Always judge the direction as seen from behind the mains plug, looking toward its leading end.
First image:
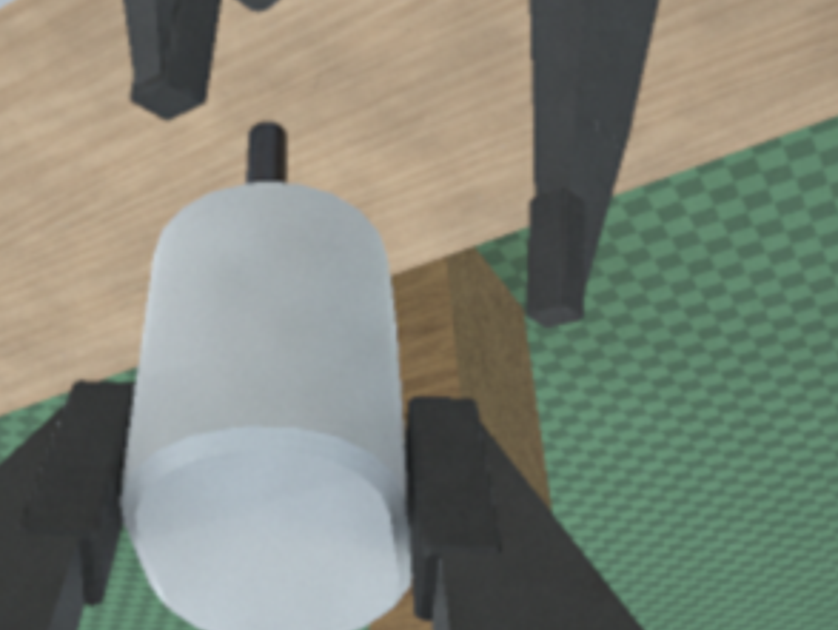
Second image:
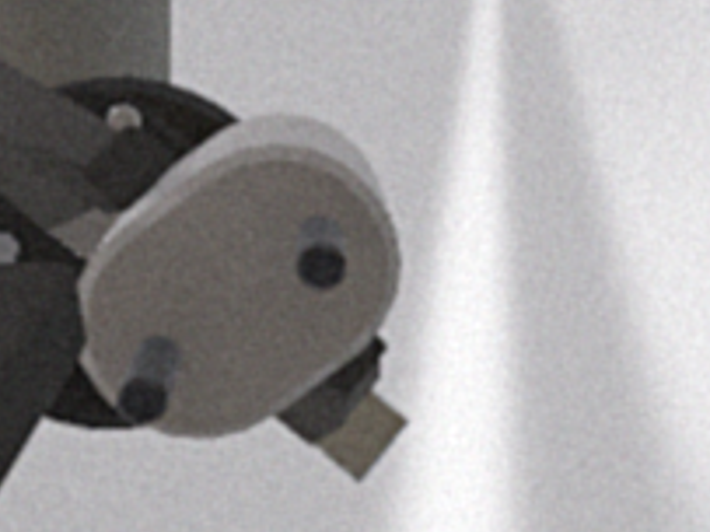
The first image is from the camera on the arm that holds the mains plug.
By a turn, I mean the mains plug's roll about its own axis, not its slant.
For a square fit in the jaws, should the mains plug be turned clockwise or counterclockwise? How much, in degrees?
9° clockwise
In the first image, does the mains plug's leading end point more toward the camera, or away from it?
away
